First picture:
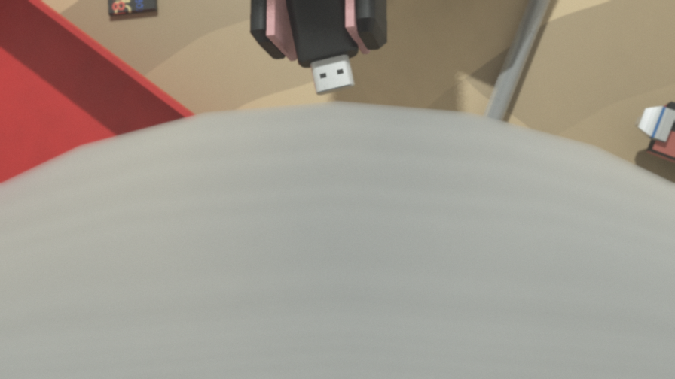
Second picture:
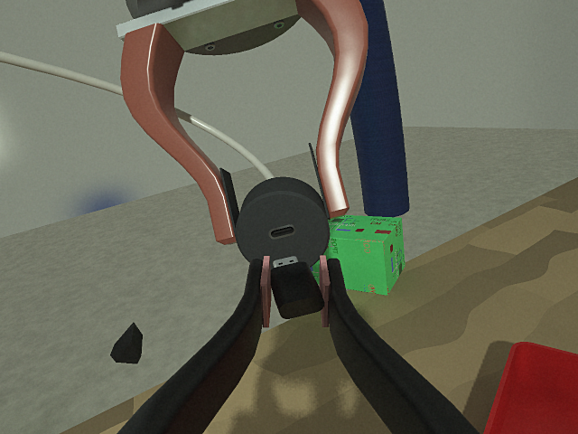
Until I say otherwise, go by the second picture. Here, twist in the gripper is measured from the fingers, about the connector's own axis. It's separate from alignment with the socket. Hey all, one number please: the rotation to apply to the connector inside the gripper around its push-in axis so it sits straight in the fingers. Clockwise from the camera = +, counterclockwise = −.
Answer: 8°
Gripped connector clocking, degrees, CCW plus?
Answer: +8°
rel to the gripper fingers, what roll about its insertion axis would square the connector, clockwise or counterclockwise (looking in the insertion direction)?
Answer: clockwise
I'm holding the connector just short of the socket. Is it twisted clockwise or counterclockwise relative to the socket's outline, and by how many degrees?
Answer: Clockwise, 7 degrees.
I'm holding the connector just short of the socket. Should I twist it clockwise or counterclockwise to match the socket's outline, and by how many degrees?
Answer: Counterclockwise, 7 degrees.
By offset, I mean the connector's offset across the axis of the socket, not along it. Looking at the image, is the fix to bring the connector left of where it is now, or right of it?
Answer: The fix is to bring it left.
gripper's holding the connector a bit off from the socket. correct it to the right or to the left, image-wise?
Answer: to the left
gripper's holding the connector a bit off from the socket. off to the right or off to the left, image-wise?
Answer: to the right
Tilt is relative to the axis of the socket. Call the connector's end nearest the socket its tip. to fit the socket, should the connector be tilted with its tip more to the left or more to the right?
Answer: right
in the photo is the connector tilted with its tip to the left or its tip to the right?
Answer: left
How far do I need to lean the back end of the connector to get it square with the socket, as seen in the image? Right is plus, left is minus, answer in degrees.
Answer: -11°
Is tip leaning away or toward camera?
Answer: away
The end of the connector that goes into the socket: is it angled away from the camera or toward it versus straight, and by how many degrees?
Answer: Away from the camera, 4°
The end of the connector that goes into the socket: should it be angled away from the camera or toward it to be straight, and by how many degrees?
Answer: Toward the camera, 4°
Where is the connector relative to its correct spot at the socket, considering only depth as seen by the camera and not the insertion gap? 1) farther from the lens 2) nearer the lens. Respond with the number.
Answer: 1
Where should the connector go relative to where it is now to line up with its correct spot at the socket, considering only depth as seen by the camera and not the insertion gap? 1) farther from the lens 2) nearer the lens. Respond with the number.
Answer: 2
